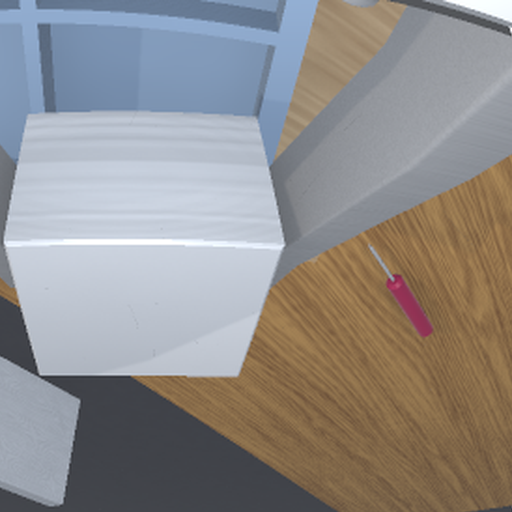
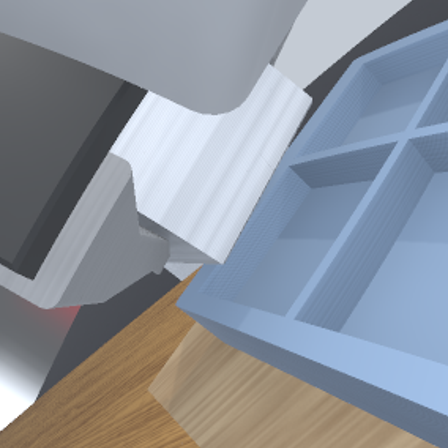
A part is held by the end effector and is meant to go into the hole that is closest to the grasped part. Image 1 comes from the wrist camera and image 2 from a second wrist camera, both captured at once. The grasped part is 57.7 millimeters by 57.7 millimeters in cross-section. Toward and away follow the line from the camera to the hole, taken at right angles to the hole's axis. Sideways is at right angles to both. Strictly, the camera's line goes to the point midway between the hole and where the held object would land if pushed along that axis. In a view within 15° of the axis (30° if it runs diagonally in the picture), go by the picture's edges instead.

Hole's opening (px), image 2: (287, 223)

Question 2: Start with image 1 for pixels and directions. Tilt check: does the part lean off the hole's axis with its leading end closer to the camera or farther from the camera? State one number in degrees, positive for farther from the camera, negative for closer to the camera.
0

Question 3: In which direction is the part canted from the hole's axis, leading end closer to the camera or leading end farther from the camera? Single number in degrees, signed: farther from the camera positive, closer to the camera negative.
0
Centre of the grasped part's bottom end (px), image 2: (230, 189)
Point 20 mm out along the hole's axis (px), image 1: (141, 160)
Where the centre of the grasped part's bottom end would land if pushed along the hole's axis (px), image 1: (147, 150)
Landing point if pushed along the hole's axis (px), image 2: (269, 224)
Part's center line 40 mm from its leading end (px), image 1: (141, 299)

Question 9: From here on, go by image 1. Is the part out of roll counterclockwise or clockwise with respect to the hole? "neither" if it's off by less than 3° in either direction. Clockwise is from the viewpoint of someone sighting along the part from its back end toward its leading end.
neither

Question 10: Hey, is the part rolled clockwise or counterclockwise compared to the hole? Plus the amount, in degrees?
Counterclockwise, 1°
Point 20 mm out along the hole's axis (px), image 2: (243, 181)
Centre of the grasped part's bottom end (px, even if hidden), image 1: (140, 189)
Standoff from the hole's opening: 18 mm
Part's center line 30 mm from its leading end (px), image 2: (153, 138)

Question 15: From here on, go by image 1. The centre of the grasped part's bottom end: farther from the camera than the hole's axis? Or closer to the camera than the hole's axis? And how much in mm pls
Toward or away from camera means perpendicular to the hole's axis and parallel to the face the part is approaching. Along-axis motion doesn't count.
Farther, 12 mm
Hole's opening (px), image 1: (149, 119)
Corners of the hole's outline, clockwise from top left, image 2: (288, 165), (398, 141), (284, 316), (197, 292)
